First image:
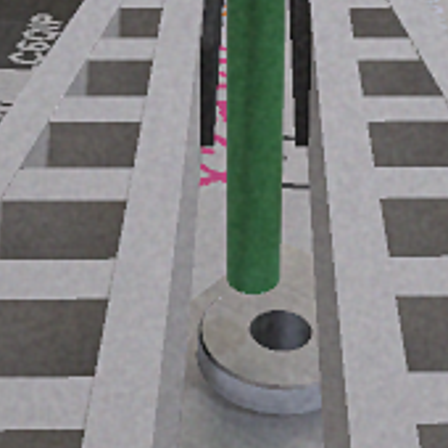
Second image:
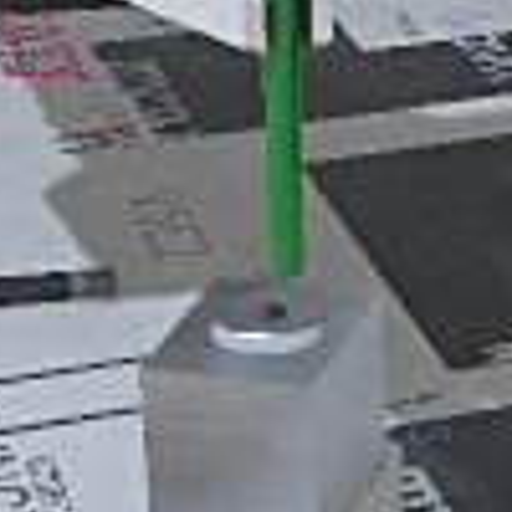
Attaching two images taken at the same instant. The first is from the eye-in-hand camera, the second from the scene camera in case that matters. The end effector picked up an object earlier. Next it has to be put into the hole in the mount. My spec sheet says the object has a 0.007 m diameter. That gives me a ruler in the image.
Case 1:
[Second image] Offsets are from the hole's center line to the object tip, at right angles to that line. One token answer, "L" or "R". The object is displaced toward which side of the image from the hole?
R
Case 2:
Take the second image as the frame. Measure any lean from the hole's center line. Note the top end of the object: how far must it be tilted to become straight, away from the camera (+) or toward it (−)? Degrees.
-6°
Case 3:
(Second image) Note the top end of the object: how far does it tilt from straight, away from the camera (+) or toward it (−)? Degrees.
6°
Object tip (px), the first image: (253, 279)
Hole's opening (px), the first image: (280, 330)
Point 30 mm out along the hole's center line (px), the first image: (299, 118)
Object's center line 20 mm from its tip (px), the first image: (254, 143)
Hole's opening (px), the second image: (268, 312)
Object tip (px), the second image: (286, 273)
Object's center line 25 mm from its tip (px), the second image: (284, 148)
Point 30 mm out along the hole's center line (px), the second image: (259, 167)
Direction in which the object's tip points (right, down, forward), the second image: [-0.02, 0.96, 0.28]
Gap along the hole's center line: 7.4 mm
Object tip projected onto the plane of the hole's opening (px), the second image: (288, 308)
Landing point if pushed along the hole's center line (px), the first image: (249, 329)
